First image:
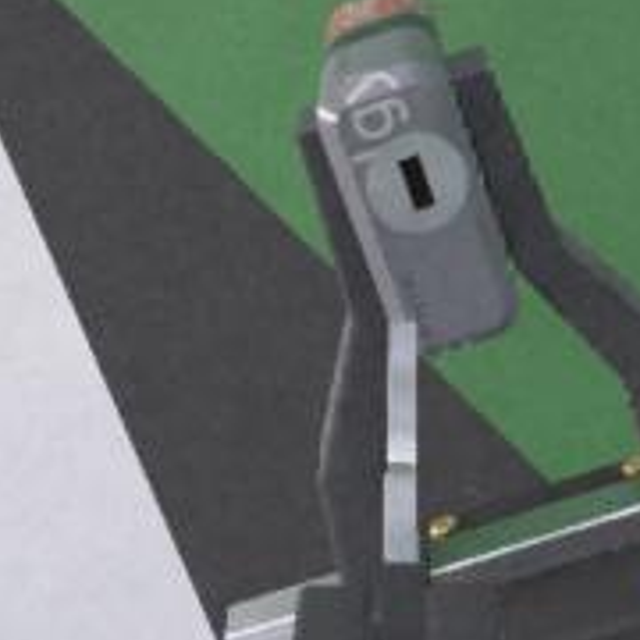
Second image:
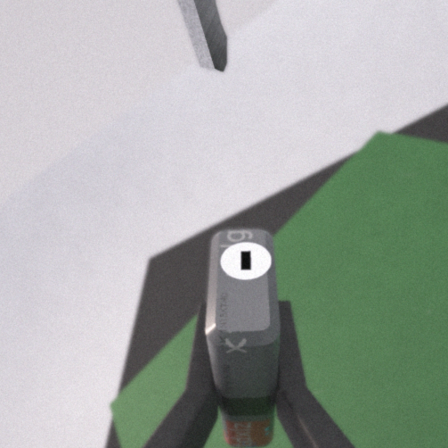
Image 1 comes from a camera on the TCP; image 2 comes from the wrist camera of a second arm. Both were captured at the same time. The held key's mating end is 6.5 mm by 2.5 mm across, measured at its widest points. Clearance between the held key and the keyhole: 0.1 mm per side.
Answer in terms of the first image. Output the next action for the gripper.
Swing the held key's back end 23° up in the image, pivoting on its tip. Turn it 21° counterclockwise, as seen from its back end. Move the held key 2.8 mm right and 1.8 mm up in the image. Then guide it straight in.

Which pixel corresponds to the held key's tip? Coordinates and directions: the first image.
[402, 326]

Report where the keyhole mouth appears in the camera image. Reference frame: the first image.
[416, 182]

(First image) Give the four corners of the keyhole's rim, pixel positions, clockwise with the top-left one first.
[397, 161], [418, 153], [436, 204], [415, 211]

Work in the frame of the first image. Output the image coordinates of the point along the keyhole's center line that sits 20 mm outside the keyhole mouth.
[422, 229]

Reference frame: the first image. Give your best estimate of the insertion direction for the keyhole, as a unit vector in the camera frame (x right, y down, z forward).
[-0.01, -0.39, 0.92]

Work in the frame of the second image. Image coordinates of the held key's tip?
[218, 67]

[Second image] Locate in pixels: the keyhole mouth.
[245, 260]

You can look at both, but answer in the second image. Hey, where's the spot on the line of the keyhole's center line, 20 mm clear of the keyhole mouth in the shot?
[243, 195]

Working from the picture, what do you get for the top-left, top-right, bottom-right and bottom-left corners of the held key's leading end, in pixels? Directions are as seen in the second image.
[213, 61], [227, 63], [223, 72], [209, 71]

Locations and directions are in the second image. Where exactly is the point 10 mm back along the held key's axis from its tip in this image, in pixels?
[201, 10]

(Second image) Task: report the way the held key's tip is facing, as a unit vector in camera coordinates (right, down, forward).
[0.16, 0.35, 0.93]

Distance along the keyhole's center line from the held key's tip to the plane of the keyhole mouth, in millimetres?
46.8 mm

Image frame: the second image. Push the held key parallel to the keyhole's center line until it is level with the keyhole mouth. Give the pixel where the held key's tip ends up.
[233, 263]

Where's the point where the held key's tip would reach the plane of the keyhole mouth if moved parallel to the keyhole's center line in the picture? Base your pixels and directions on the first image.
[394, 197]
